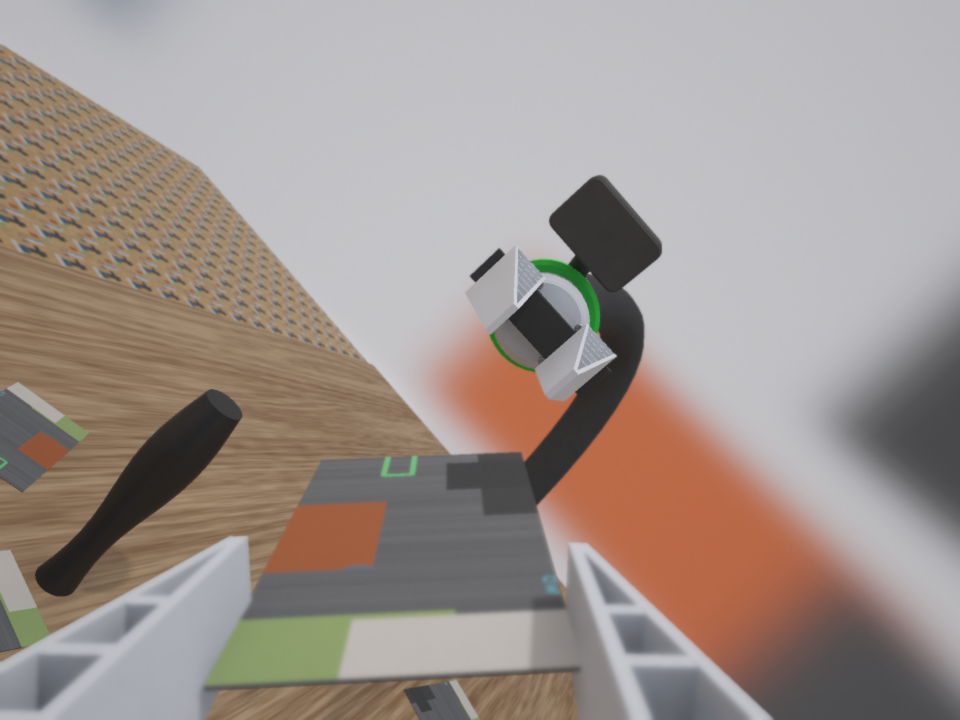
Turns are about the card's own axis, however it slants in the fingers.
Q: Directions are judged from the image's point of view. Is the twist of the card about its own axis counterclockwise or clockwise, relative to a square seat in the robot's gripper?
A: Counterclockwise
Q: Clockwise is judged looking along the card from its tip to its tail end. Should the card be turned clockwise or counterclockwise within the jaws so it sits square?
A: Counterclockwise
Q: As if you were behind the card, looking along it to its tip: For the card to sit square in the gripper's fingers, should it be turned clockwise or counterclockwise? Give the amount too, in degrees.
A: Clockwise, 2 deg
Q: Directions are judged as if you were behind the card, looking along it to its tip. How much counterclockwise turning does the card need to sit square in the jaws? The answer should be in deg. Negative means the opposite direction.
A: -2
